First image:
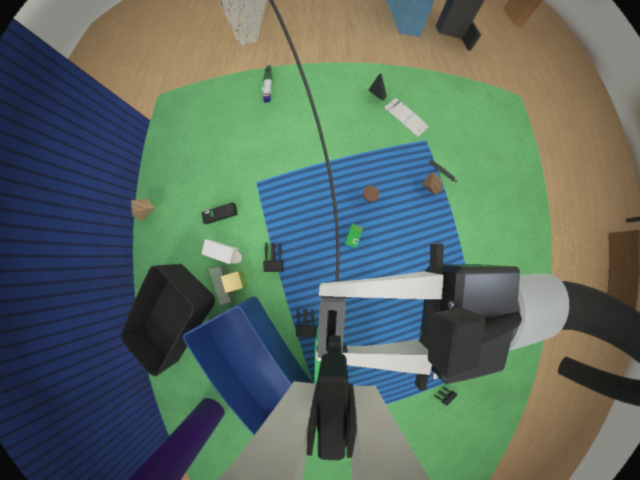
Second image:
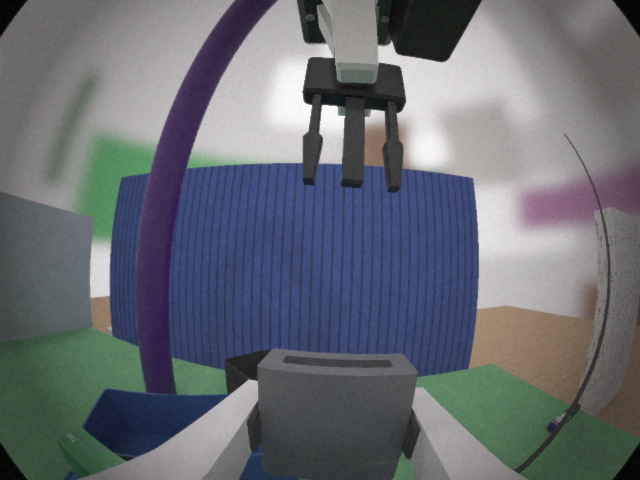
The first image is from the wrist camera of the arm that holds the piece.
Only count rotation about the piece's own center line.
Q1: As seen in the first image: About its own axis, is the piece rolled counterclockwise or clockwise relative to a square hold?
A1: Counterclockwise
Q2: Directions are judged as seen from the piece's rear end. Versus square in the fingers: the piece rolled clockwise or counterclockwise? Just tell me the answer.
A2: Counterclockwise
